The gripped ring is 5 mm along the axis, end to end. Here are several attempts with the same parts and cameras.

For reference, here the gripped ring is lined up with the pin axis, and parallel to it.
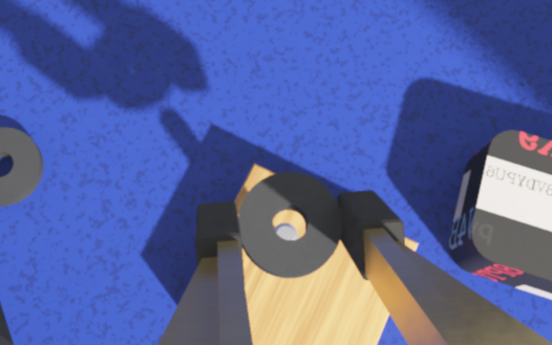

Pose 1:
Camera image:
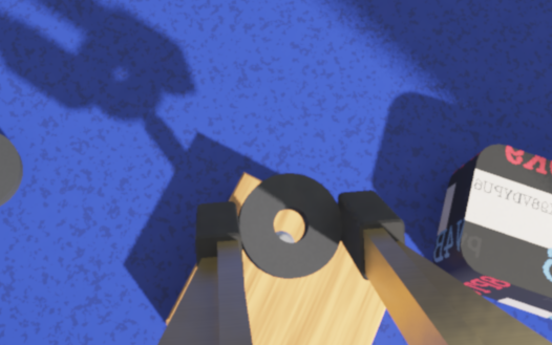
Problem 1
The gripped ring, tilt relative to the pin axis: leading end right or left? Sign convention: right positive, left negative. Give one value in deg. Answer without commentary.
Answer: 0
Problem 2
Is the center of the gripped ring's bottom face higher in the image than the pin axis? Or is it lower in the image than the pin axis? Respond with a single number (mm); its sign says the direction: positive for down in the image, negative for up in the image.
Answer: -2.0
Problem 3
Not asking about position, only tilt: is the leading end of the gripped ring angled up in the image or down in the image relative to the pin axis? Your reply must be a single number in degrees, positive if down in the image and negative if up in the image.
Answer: -7
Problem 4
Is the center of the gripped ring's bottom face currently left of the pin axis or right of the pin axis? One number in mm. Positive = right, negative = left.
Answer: -0.1
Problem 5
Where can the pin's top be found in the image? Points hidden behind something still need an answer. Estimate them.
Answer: [282, 243]
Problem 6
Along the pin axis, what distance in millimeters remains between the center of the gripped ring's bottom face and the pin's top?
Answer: Unclear from nearly end-on: probably 0 to 16 mm. A side view would help.

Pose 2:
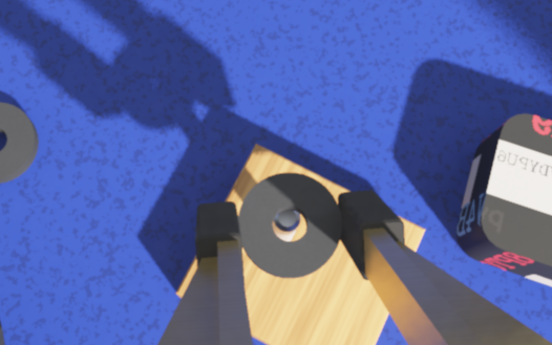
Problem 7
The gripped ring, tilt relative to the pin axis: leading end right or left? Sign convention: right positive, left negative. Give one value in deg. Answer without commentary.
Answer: +2
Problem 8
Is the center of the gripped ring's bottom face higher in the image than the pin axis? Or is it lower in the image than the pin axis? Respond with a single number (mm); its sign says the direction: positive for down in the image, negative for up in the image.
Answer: +2.5
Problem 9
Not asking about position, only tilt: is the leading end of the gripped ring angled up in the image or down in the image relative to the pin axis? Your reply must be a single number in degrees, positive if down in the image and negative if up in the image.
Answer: -1
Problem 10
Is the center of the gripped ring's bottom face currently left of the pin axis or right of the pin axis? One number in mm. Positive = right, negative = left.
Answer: +0.2
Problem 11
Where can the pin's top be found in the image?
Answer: [287, 217]
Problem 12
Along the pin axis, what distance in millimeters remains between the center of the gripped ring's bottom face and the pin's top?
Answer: Unclear from nearly end-on: probably 0 to 9 mm. A side view would help.

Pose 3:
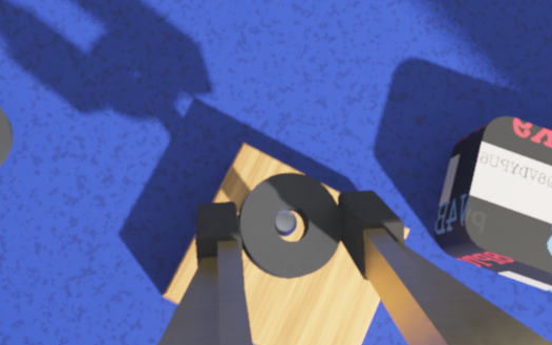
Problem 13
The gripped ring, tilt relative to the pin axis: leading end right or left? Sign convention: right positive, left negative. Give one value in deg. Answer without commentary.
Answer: -2
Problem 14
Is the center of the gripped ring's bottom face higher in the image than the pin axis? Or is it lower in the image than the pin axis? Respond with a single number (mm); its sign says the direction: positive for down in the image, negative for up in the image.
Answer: +1.4
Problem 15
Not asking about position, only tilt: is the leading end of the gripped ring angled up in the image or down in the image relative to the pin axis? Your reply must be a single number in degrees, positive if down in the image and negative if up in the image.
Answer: +1
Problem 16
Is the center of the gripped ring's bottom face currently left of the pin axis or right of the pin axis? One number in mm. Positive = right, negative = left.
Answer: +0.2
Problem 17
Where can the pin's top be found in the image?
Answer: [284, 221]
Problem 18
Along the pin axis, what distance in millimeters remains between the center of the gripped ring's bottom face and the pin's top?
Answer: Unclear from nearly end-on: probably 0 to 8 mm. A side view would help.
